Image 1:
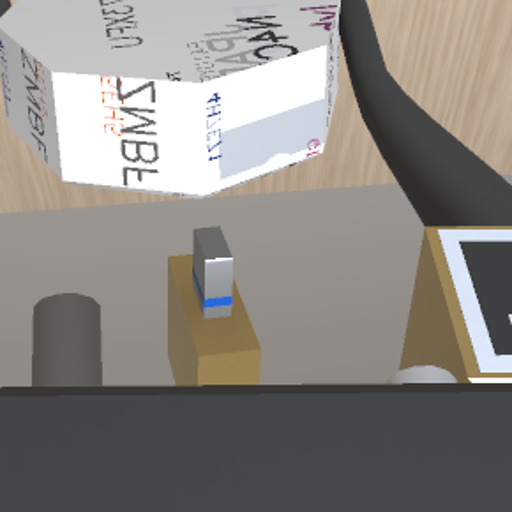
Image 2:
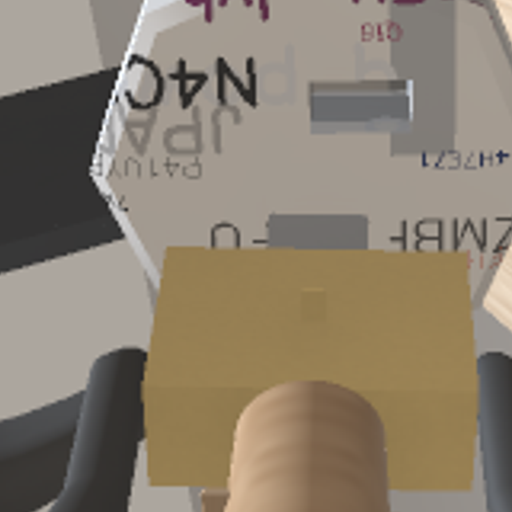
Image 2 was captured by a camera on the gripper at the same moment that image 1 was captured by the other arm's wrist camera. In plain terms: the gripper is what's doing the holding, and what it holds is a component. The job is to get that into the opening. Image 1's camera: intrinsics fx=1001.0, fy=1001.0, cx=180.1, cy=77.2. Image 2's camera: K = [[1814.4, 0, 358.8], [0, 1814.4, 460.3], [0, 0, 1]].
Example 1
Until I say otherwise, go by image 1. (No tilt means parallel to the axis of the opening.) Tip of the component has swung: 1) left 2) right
2

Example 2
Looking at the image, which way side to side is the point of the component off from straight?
Right

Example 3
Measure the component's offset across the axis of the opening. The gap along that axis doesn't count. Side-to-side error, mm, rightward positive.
-1.7 mm

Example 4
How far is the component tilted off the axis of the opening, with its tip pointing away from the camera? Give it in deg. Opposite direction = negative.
1

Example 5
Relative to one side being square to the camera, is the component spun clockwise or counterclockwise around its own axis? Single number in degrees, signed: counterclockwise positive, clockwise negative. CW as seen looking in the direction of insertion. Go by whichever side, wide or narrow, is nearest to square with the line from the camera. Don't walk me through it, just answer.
-13

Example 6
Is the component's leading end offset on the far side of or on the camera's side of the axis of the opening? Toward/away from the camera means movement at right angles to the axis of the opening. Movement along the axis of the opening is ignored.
Camera's side

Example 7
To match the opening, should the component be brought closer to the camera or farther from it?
Farther

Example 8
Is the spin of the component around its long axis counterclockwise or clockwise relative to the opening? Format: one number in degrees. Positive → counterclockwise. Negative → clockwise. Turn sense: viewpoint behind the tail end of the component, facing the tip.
-2

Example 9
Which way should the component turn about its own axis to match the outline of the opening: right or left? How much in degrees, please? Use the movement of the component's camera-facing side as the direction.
Left, 2°
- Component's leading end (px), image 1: (212, 242)
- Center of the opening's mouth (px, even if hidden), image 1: (221, 98)
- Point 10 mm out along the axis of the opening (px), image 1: (222, 159)
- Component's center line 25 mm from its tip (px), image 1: (209, 375)
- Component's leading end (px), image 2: (318, 234)
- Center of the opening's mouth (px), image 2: (360, 107)
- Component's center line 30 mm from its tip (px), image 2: (310, 439)
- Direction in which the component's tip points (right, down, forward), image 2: [0.00, -0.60, 0.80]
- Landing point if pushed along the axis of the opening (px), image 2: (321, 131)
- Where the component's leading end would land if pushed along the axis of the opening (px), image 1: (209, 112)
